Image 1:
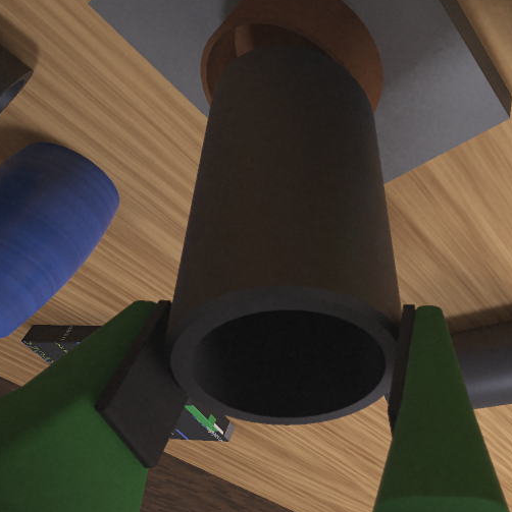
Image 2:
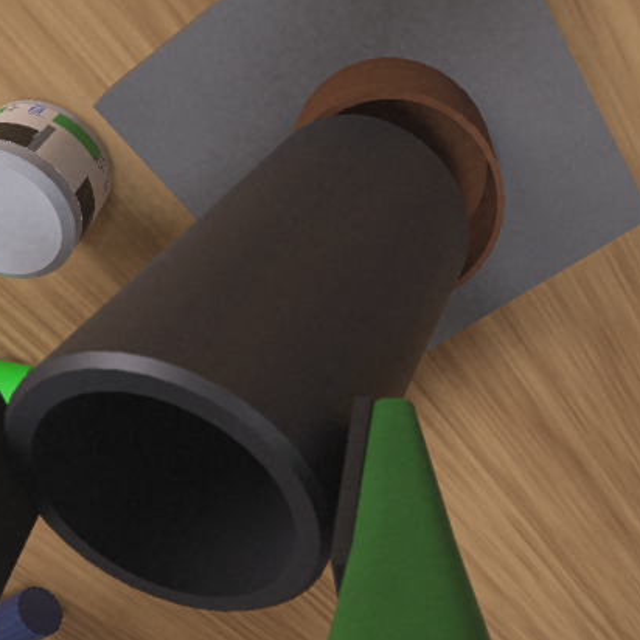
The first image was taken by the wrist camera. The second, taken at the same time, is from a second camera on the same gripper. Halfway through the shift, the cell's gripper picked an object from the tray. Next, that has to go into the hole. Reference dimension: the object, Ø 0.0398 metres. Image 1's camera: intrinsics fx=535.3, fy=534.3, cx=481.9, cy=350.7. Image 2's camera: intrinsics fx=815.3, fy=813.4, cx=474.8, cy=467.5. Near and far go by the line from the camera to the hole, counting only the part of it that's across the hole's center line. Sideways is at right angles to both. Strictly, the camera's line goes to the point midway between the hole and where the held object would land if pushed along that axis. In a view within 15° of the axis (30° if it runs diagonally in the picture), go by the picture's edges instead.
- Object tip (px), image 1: (297, 125)
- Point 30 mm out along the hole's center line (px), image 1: (246, 173)
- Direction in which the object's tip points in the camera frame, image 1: [-0.19, -0.79, 0.58]
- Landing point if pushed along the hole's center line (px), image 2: (365, 206)
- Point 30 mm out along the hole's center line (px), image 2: (396, 279)
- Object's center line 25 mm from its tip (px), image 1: (296, 184)
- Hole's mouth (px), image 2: (394, 207)
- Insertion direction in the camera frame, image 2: [-0.09, -0.65, 0.76]
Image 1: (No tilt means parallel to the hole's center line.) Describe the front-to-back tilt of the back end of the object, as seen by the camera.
Leaning toward the camera
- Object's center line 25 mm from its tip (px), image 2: (319, 288)
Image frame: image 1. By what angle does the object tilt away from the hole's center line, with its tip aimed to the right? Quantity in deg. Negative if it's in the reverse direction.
-12.6
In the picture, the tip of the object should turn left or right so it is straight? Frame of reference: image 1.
right
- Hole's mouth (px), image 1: (285, 105)
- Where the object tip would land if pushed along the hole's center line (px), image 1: (306, 107)
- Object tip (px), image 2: (365, 225)
